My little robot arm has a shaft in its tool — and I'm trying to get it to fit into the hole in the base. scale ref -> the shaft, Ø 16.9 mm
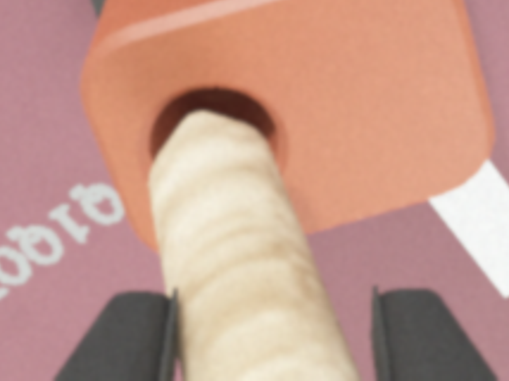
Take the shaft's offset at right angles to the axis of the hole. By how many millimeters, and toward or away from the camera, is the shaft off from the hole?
3.8 mm toward the camera.

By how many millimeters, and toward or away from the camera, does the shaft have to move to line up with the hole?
3.8 mm away from the camera.

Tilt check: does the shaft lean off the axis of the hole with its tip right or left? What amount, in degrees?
left, 13°

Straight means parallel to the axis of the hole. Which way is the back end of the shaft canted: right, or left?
It's canted right.

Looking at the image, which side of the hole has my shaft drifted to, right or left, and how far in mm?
Left, 2.3 mm

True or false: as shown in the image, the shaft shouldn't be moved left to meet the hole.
True
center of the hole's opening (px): (213, 150)
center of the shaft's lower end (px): (199, 130)
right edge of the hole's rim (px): (278, 153)
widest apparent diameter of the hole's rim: 131 px
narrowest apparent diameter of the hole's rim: 113 px
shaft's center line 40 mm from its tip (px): (266, 366)
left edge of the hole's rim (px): (147, 147)
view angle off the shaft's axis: 36°

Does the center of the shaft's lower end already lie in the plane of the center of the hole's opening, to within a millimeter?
yes
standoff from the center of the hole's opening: 0.8 mm
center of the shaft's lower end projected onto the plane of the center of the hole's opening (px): (199, 127)
